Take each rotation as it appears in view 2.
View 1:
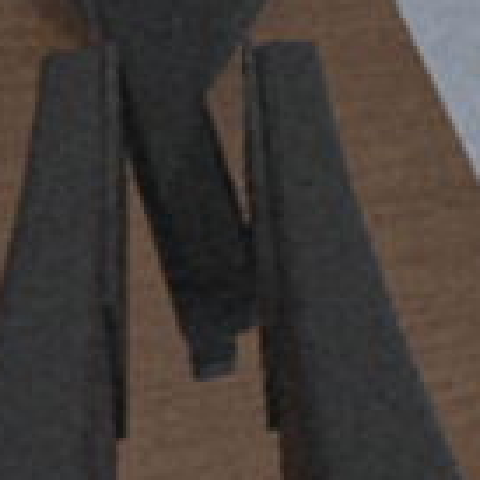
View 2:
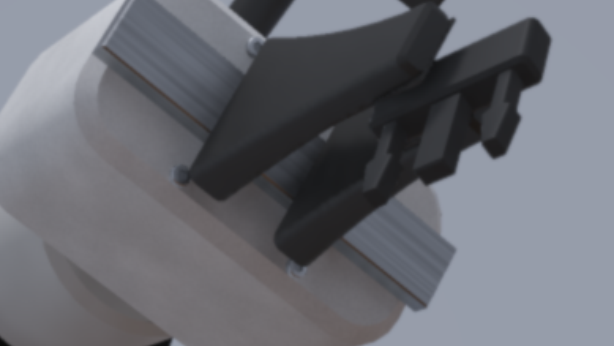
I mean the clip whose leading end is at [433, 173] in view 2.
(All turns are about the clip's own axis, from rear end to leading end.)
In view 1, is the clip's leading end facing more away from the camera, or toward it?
Away

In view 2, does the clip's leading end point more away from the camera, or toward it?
Toward

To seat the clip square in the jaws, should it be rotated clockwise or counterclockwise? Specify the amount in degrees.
13° counterclockwise
